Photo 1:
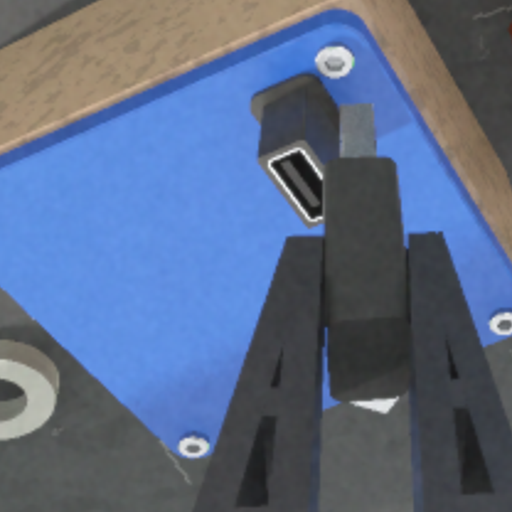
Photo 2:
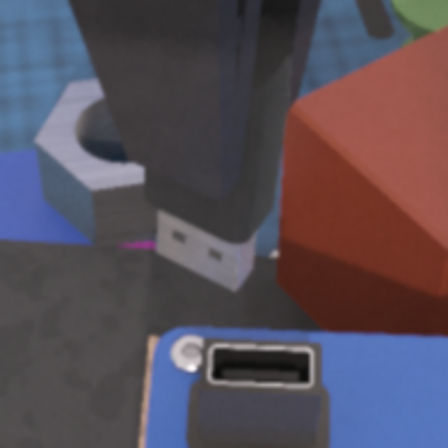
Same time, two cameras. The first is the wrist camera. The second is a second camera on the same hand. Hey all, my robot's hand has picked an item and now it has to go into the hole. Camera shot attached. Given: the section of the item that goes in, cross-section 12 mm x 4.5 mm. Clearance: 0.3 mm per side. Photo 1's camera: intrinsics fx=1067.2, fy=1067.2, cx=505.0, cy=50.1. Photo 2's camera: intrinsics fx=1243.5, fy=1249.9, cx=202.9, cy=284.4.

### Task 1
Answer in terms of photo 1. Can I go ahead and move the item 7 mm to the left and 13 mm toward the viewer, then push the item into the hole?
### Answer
Not yet. That move goes the wrong way. Tilt the item's back end 3° toward the viewer, pivoting on its tip. Twist it 27° anticlockwise, as seen from its back end. Move the item 7 mm to the left and 13 mm away from the viewer. Then push it straight in.
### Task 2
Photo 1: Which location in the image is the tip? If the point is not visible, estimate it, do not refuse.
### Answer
(356, 137)
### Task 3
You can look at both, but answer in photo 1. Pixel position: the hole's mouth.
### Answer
(306, 185)
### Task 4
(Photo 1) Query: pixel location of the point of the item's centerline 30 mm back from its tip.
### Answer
(366, 305)
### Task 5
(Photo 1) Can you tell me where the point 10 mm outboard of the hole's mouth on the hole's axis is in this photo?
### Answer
(303, 232)
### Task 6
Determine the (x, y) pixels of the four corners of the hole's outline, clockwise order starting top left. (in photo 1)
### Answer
(268, 162), (300, 148), (342, 207), (311, 220)
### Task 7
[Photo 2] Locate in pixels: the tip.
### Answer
(204, 261)
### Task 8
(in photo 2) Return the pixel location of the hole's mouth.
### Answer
(261, 365)
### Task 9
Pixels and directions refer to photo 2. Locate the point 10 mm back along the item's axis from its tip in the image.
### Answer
(207, 211)
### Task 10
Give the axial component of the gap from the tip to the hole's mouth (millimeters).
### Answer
5 mm
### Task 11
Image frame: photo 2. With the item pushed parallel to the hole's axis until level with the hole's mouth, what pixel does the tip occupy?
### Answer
(204, 284)
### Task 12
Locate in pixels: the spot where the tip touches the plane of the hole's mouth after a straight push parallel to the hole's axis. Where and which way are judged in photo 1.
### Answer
(356, 114)
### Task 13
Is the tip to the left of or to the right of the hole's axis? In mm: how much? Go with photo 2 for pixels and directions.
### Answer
Left, 7 mm
